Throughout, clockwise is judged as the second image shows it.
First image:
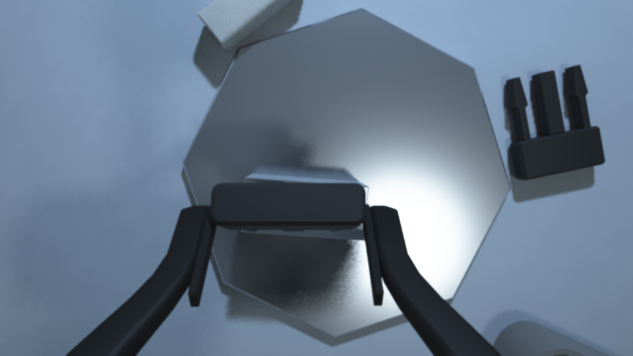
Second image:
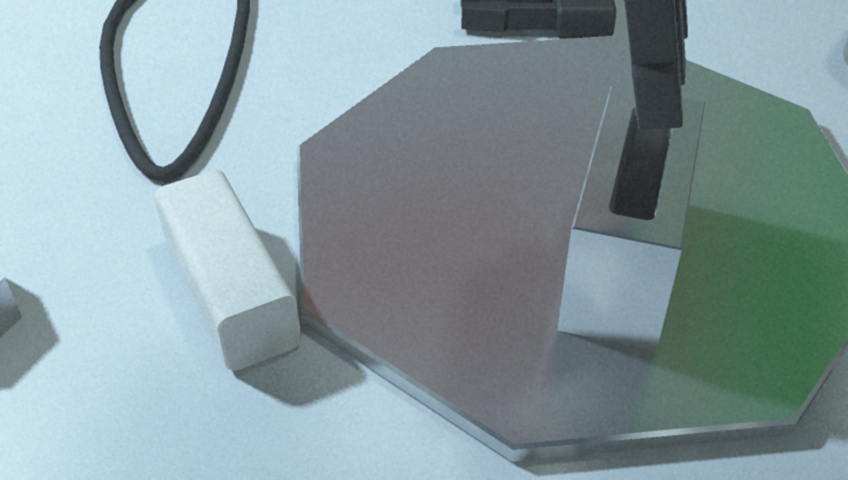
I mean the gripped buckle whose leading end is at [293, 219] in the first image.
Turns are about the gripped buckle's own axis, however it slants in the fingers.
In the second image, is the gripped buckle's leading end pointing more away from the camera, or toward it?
Away
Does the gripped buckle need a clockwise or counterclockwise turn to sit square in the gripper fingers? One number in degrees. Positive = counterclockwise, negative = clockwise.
0
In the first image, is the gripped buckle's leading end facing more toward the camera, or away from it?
Away
